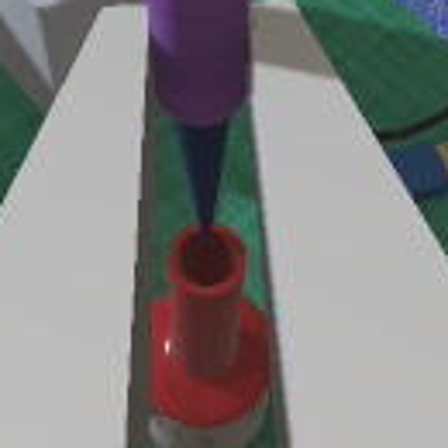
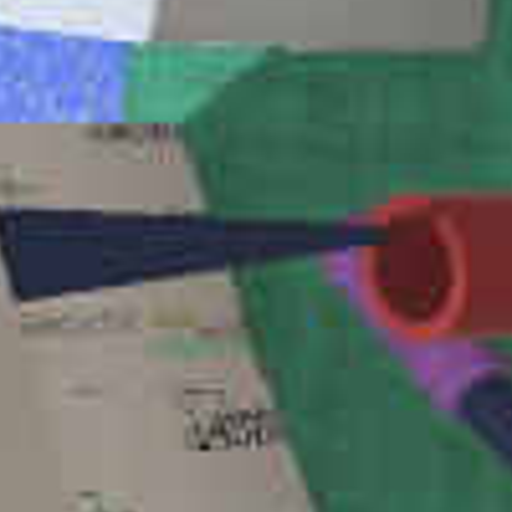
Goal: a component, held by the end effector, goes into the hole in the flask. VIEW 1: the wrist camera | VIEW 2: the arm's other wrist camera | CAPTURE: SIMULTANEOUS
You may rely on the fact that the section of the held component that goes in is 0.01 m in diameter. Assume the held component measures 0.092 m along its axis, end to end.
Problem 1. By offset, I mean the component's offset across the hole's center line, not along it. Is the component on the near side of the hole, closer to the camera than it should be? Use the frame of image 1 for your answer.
No

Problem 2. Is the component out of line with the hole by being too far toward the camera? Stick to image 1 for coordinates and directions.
No

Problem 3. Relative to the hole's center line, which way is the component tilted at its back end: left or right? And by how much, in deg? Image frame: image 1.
left, 1°

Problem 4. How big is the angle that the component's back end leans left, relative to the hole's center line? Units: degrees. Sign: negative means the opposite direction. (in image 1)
1
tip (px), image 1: (206, 232)
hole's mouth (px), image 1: (206, 257)
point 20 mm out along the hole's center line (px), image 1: (207, 211)
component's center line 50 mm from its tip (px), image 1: (201, 94)
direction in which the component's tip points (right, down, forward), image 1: [0.01, 0.57, 0.82]
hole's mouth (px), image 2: (411, 267)
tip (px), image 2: (378, 234)
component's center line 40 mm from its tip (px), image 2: (44, 253)
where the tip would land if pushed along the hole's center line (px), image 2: (388, 234)
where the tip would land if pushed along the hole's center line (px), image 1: (205, 235)
